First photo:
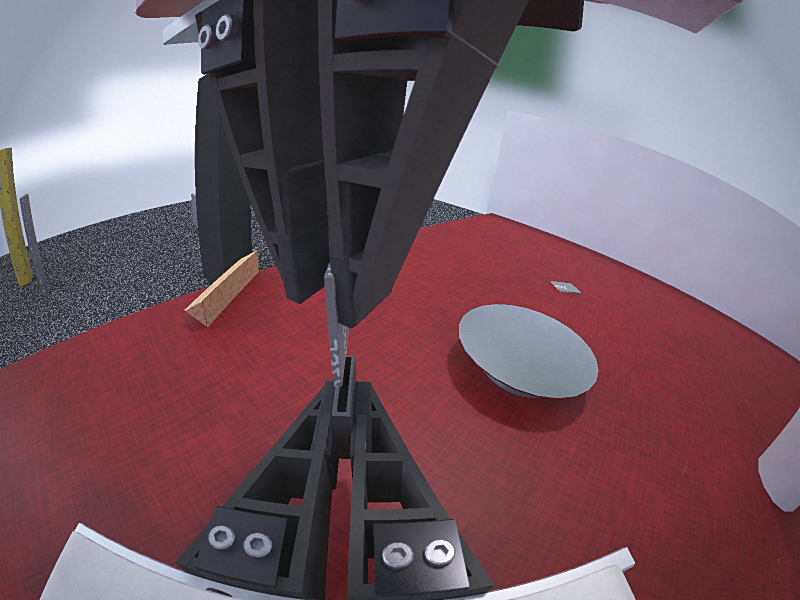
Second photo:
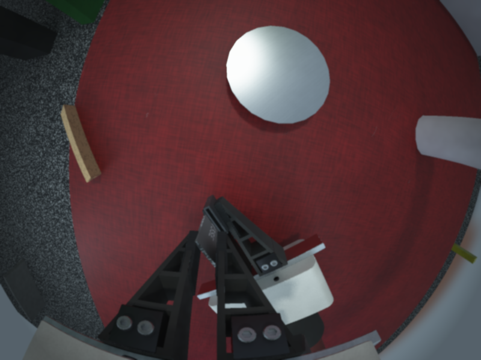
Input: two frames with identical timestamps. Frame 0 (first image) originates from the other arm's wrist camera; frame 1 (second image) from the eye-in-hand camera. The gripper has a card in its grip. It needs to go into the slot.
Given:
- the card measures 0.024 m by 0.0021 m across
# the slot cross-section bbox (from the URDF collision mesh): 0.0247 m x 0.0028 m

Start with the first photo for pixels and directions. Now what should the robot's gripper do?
It's lined up and straight, so push it straight in.
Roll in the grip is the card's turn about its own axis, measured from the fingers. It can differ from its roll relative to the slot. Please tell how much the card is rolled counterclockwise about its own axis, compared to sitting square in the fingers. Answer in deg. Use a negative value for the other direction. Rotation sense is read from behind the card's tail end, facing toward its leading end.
31.8
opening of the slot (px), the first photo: x=344, y=381
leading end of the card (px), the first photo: x=342, y=357
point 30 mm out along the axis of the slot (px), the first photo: x=338, y=298
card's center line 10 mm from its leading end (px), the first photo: x=340, y=330
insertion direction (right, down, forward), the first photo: [-0.05, 0.88, 0.48]
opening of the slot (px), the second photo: x=215, y=221
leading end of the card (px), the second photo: x=214, y=228
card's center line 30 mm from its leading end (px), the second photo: x=208, y=254
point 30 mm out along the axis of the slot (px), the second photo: x=210, y=244
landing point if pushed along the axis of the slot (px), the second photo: x=215, y=221
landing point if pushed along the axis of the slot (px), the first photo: x=344, y=382
